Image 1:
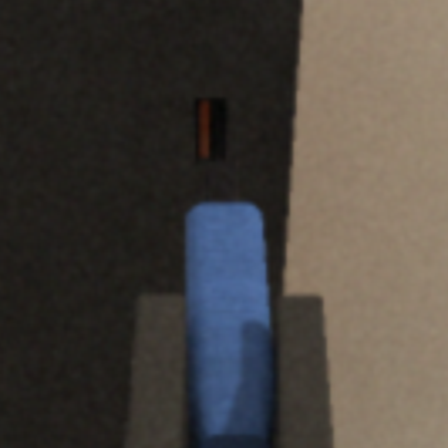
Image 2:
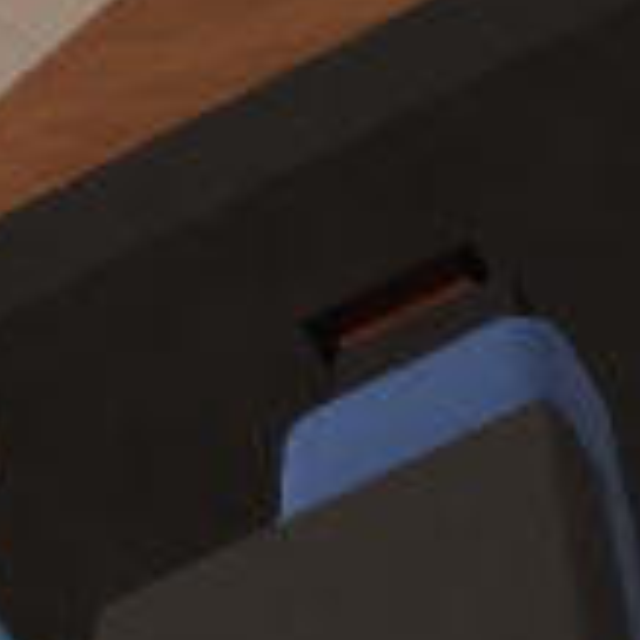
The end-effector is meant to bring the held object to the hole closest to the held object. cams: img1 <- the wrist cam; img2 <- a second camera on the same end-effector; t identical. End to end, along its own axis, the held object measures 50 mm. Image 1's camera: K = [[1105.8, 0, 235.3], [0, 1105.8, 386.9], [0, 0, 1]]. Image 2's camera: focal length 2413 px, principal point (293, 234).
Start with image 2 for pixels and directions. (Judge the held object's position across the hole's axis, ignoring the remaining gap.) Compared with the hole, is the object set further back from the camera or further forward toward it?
Further forward

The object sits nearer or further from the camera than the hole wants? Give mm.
Nearer, 3 mm.

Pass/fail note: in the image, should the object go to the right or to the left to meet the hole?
To the left
